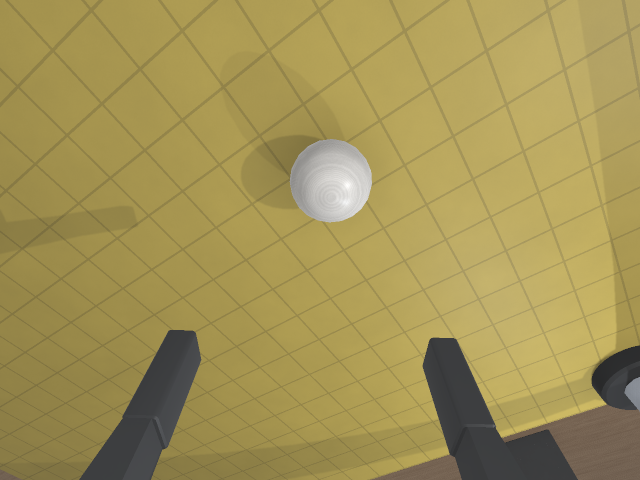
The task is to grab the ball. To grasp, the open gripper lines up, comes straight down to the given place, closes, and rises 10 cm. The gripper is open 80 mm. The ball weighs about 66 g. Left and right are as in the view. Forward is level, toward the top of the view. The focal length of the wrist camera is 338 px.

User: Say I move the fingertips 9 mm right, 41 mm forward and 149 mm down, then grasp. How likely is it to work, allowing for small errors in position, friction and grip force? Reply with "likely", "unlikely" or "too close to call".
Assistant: unlikely
